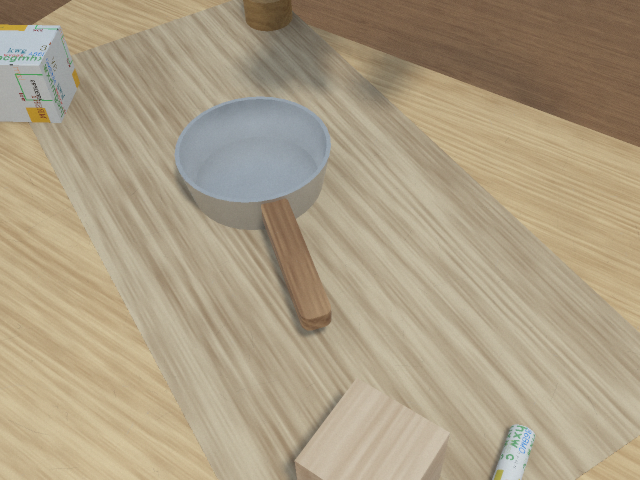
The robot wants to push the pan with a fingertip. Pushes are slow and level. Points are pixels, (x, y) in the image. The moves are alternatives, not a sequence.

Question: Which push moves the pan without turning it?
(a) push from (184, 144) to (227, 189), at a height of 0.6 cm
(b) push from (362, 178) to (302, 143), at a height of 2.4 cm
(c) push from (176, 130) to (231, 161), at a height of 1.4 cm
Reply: (c)

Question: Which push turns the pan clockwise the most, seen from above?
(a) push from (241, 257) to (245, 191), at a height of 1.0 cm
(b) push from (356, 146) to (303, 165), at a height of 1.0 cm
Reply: (a)

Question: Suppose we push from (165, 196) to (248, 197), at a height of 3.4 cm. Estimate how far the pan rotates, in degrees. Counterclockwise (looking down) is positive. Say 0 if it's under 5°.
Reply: 31

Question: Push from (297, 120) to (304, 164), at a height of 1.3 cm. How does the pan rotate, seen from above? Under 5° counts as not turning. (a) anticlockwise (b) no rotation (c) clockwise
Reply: c

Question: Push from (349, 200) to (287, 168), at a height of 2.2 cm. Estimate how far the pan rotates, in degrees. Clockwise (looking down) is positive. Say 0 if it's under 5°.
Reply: -10

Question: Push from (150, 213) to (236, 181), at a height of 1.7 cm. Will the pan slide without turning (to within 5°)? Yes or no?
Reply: Yes
